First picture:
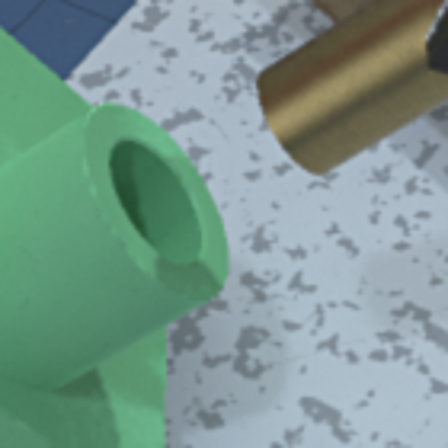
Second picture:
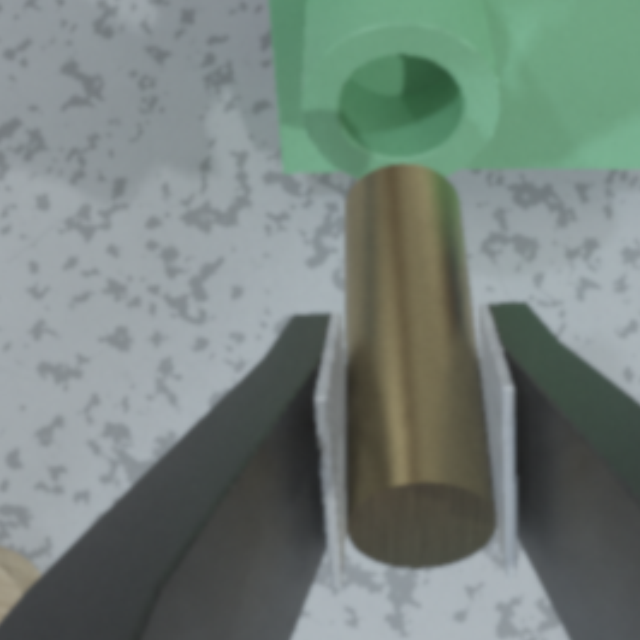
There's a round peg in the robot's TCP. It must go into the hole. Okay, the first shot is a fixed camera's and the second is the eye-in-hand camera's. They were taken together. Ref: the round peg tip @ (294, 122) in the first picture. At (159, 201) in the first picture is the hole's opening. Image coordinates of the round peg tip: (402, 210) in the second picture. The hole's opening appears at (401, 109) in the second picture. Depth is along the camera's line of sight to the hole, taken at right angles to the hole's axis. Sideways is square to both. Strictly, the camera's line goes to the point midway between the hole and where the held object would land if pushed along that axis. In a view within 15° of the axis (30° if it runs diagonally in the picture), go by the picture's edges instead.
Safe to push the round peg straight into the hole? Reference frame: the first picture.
Yes. It's lined up and straight, so push it straight in.
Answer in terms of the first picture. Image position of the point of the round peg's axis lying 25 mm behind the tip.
(422, 43)
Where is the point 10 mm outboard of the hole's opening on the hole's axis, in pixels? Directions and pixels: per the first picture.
(205, 172)
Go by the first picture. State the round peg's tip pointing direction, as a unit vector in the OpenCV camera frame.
[-0.82, 0.37, 0.44]
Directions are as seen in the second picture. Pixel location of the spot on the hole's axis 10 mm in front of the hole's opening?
(403, 142)
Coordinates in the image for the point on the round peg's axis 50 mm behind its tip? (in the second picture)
(417, 459)
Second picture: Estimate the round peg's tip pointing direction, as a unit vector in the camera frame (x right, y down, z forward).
[-0.01, -0.77, 0.64]
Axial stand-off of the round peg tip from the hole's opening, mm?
28.4 mm
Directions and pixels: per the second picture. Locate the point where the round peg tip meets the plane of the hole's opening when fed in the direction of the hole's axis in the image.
(396, 109)
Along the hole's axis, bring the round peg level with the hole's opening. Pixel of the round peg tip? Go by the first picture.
(159, 205)
